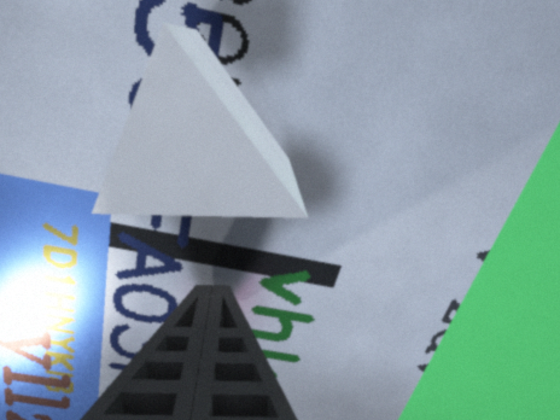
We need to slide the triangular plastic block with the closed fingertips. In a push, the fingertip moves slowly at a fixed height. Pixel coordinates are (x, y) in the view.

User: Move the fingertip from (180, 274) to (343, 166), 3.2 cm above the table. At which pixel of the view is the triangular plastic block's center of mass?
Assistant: (202, 134)

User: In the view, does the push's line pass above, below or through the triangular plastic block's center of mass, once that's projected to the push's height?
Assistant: Below it

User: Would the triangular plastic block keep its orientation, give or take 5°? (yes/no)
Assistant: no
